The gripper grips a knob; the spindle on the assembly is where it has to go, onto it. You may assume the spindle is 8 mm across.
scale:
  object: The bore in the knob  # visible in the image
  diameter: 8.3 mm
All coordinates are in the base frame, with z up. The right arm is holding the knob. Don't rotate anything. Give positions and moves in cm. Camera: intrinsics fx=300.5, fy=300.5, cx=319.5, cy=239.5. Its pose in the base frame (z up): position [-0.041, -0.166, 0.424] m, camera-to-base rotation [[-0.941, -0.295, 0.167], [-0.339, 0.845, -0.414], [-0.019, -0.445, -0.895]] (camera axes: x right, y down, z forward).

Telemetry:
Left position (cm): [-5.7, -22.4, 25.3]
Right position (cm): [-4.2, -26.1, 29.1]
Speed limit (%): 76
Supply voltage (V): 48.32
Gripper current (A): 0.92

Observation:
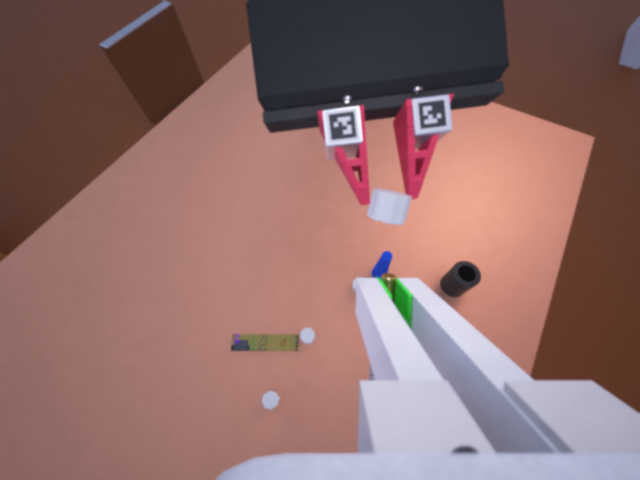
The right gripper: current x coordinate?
-4.2
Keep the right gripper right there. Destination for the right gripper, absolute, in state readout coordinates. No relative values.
[-4.2, -26.1, 29.1]
